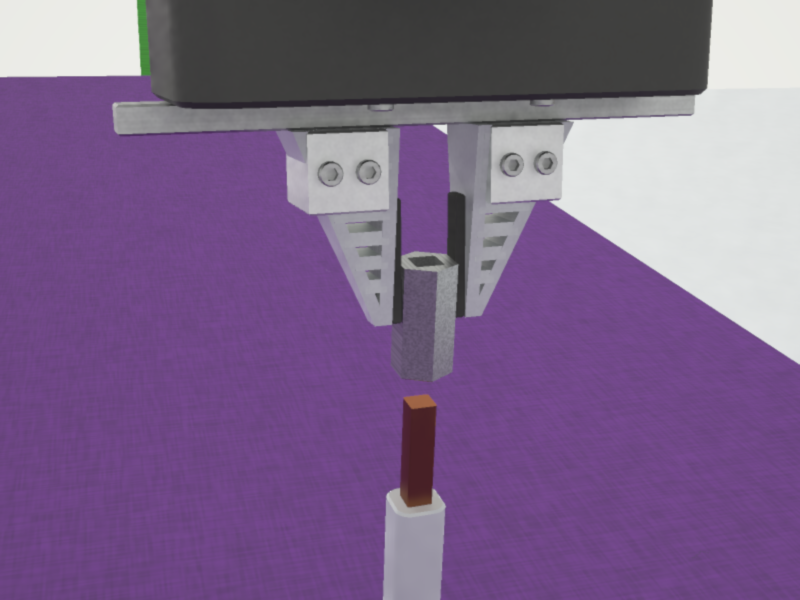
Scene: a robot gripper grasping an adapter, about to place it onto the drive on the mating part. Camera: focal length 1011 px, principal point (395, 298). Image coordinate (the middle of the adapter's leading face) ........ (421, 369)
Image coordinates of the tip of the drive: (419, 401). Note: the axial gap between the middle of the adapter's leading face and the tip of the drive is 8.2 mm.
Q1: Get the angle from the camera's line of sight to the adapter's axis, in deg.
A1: 65 degrees

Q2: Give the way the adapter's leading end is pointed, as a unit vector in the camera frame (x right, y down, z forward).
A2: [-0.03, 0.93, 0.35]

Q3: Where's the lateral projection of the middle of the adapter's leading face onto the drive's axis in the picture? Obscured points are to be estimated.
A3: (421, 369)

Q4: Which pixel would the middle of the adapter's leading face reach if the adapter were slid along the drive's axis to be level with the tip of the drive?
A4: (419, 401)

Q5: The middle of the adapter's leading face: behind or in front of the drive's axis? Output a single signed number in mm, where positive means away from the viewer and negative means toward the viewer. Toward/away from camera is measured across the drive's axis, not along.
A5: 0
